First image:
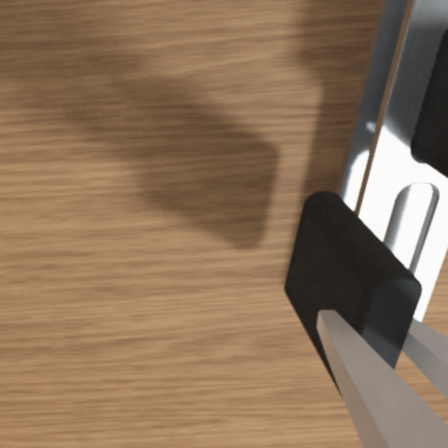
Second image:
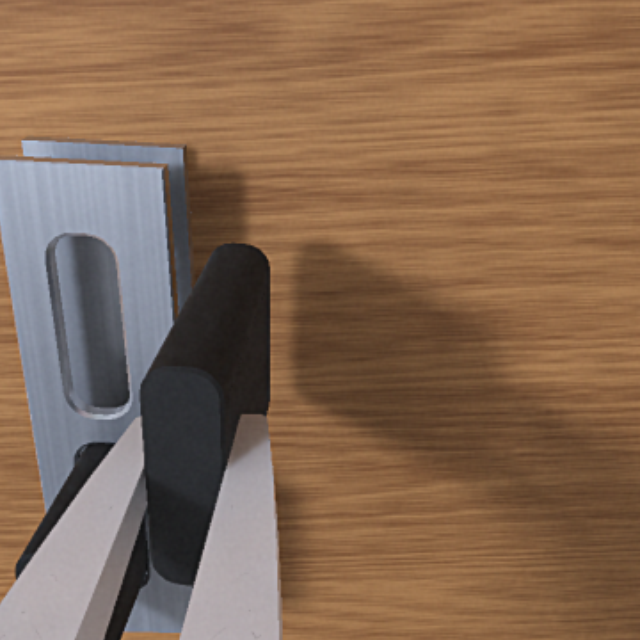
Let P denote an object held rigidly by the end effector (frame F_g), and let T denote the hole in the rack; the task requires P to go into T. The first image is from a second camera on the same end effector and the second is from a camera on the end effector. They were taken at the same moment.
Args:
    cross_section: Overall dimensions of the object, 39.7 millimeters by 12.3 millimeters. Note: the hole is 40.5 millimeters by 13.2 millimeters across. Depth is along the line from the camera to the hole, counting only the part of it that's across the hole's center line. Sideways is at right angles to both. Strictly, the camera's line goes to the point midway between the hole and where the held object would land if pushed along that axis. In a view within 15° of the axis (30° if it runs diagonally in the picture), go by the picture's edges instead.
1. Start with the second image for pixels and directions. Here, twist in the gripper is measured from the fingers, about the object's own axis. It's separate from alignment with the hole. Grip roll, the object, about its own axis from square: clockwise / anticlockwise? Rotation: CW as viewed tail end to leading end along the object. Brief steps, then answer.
Across its leading end, its midline runs from (213, 332) to (267, 336)
Square in the fingers, that would run from (214, 334) to (267, 334)
So it's rolled about 4° clockwise
Answer: Clockwise
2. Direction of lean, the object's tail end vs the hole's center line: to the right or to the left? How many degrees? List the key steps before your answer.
Leading end at (240, 334)
50 mm back along its center line: (196, 454)
If it were straight, that would be at (195, 453)
The difference has a component of 1.6 px to the right
At about 6.26 px/mm, that's 1.6 / 6.26 = 0.3 mm
Its tail end leans asin(0.3 / 50) = 0° that way
Answer: 0°
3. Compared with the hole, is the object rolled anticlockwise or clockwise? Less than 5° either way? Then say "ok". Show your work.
Across its leading end, its midline runs from (213, 332) to (267, 336)
Matched to the hole, that would run from (214, 333) to (267, 335)
So it's rolled about 1° clockwise
Answer: ok
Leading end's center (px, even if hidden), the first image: (311, 246)
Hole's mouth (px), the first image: (403, 242)
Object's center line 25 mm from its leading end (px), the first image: (335, 282)
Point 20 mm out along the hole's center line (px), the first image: (431, 269)
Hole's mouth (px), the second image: (90, 330)
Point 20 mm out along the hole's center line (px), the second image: (60, 370)
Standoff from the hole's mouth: 2.0 mm
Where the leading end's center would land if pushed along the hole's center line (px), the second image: (242, 330)
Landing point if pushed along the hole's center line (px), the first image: (309, 244)
